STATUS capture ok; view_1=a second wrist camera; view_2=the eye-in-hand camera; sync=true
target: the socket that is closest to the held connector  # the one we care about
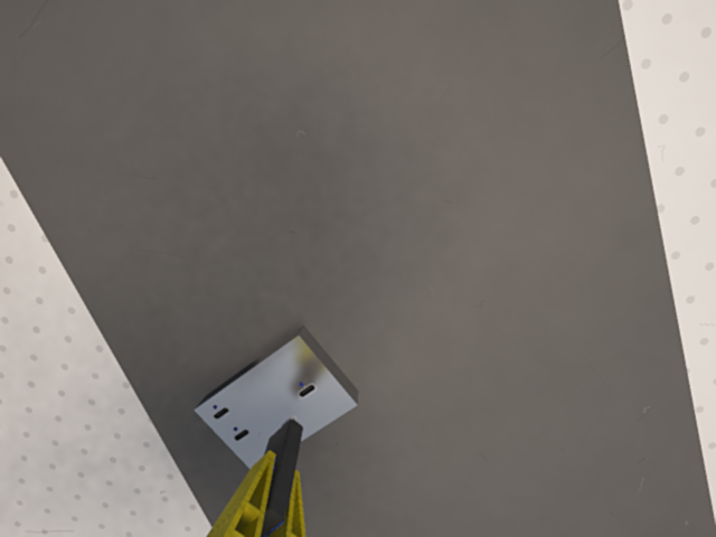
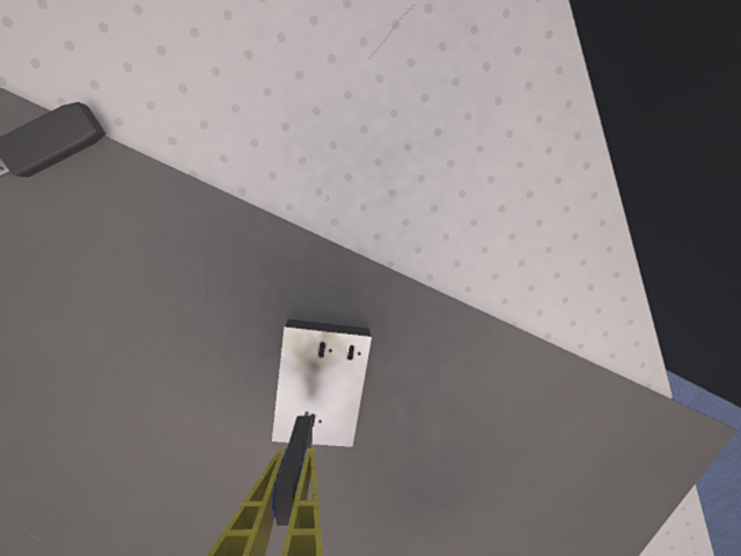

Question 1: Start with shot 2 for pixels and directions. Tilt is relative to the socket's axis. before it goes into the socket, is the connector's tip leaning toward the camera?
yes

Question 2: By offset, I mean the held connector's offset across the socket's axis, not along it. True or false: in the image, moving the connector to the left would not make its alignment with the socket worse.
False

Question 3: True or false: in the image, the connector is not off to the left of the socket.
False

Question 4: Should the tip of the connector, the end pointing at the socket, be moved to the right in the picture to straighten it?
No

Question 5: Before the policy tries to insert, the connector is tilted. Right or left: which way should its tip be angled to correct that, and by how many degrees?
Left, 3 degrees

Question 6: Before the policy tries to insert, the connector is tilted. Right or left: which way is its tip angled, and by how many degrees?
Right, 3 degrees

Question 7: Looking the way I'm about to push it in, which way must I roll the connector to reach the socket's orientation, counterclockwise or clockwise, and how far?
Clockwise, 8°.

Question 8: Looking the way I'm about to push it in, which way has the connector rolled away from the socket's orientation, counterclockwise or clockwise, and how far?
Counterclockwise, 8°.

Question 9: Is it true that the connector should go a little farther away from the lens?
Yes

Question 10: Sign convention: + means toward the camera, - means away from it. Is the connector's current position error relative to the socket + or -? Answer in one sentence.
The error is +.

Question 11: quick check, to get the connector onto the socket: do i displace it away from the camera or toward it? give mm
away from the camera, 9.6 mm
